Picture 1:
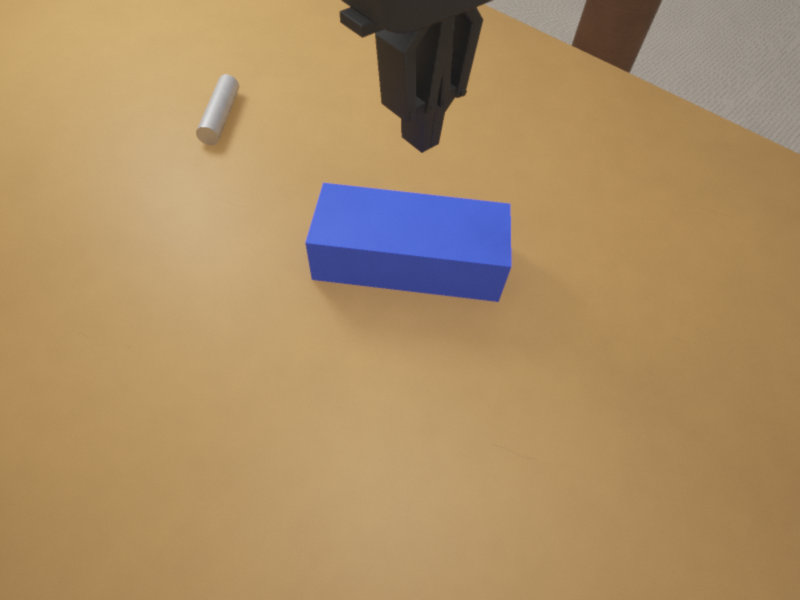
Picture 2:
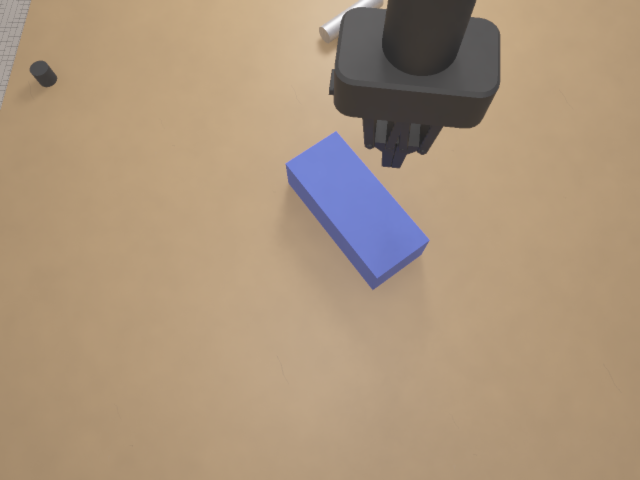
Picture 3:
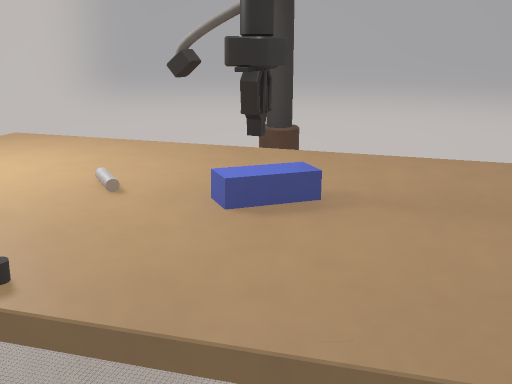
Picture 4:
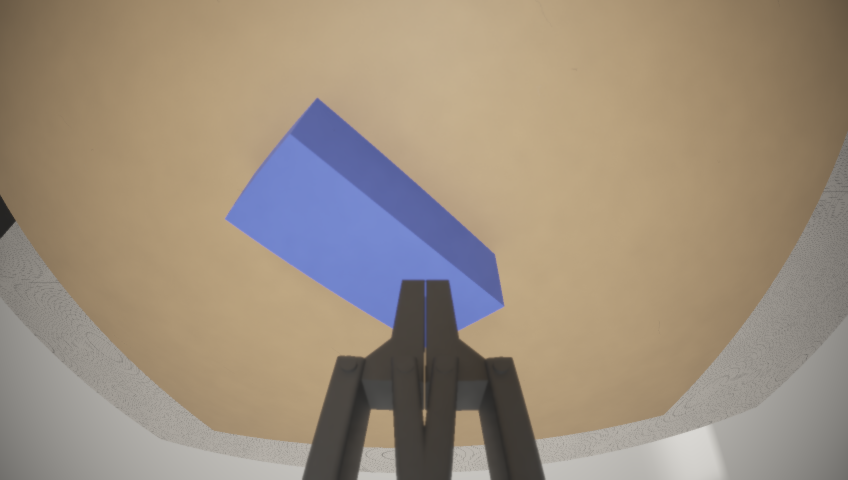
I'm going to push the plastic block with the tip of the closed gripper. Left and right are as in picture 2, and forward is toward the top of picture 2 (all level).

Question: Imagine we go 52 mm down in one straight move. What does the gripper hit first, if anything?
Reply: The plastic block
